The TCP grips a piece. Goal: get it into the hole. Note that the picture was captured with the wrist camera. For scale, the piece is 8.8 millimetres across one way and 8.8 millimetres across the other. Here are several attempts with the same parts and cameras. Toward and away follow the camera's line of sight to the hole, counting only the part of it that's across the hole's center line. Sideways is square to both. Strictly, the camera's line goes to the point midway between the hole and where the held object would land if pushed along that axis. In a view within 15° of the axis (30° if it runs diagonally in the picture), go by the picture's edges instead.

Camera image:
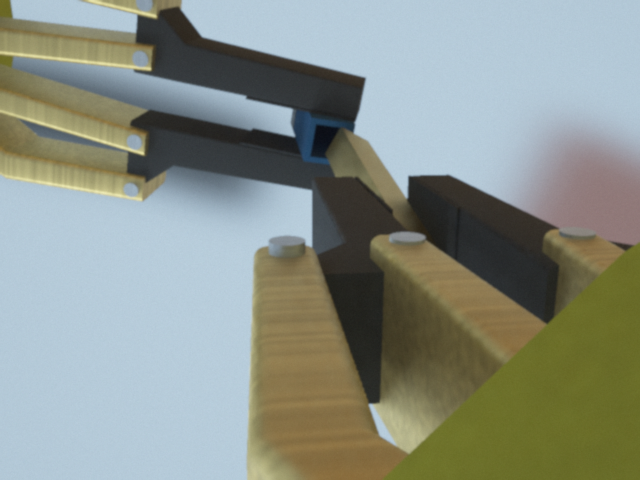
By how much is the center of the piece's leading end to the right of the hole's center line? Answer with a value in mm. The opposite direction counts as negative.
3.6
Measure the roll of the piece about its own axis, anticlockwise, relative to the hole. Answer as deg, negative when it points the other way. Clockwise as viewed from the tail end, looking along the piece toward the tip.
-19
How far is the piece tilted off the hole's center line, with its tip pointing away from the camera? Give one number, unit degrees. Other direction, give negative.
0
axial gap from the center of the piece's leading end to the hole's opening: 1.9 mm

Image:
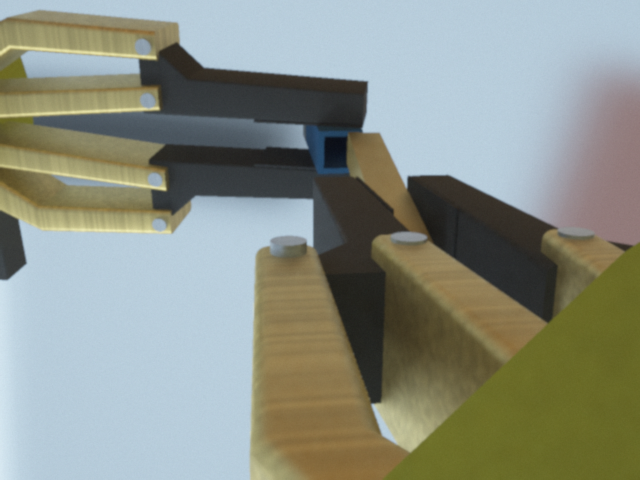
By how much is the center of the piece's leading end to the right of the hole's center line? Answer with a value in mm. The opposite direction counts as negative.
6.2
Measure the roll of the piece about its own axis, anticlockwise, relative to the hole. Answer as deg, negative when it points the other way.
-1
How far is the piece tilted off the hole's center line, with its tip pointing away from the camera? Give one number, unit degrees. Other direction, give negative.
2
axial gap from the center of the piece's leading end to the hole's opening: 3.7 mm

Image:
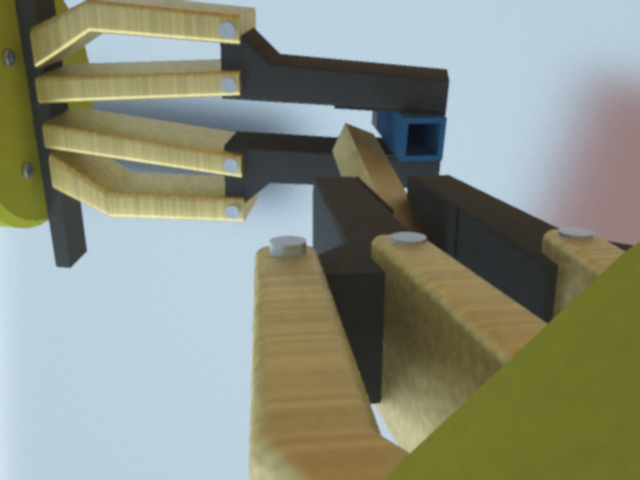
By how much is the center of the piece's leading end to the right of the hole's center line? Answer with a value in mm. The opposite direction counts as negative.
-20.2
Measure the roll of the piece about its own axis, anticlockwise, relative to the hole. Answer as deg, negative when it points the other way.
-21
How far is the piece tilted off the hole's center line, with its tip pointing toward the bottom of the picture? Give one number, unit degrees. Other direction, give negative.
-2
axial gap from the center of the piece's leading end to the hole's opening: 0.4 mm

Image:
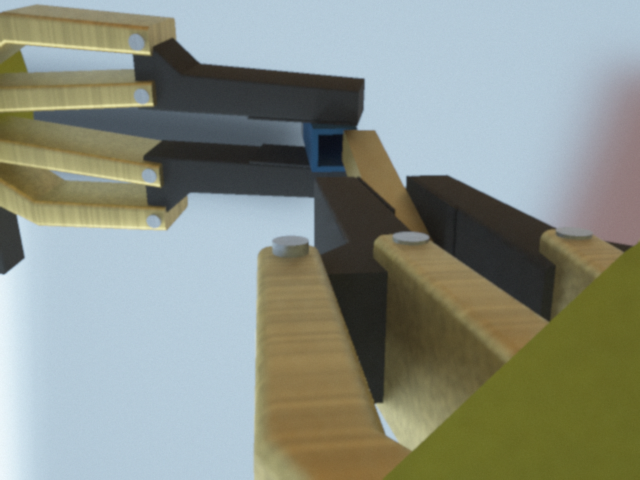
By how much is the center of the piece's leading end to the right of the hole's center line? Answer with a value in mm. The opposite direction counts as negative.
6.7
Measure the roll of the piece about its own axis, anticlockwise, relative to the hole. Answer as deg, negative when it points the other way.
-1
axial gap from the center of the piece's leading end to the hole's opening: 1.6 mm

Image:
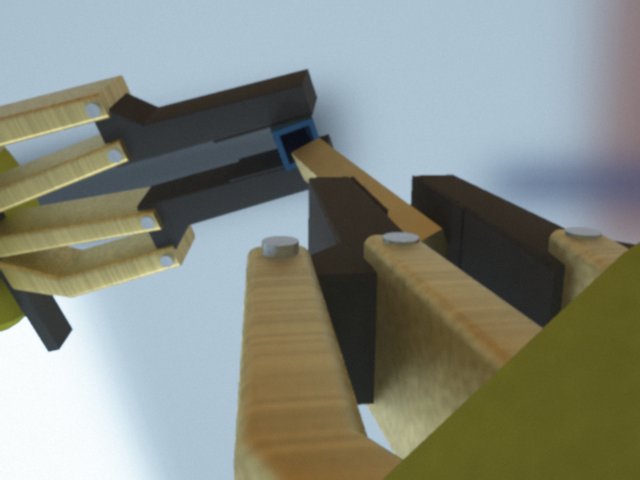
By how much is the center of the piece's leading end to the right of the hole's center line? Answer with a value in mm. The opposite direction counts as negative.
1.2
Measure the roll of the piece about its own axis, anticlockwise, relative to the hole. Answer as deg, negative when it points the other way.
6
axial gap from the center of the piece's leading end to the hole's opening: 14.2 mm

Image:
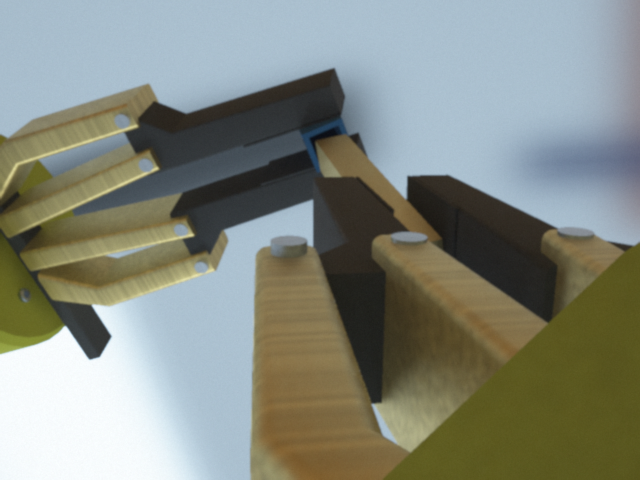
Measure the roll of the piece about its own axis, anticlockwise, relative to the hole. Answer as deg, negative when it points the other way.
-12
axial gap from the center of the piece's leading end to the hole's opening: 10.1 mm

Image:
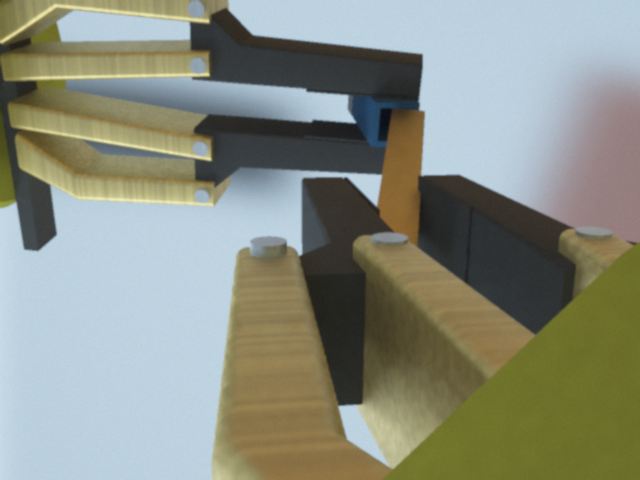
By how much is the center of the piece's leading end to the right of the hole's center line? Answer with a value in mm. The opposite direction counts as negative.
2.7
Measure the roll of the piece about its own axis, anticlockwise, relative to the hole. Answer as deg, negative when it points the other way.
1
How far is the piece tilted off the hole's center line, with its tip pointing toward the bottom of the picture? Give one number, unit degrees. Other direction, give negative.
-8
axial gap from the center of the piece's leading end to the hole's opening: 2.0 mm
